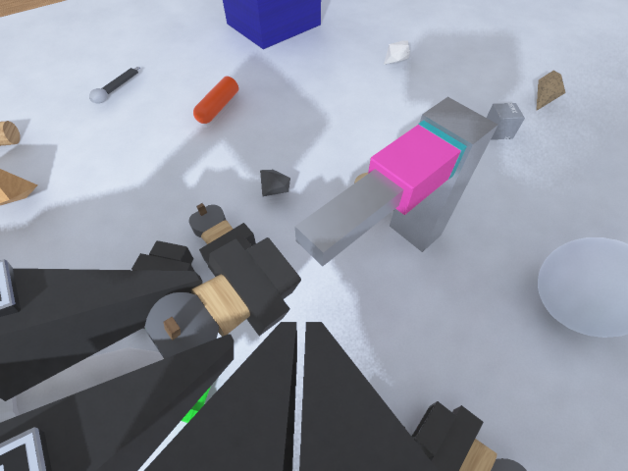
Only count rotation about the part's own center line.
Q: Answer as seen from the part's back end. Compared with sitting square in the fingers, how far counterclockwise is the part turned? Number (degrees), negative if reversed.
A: -14
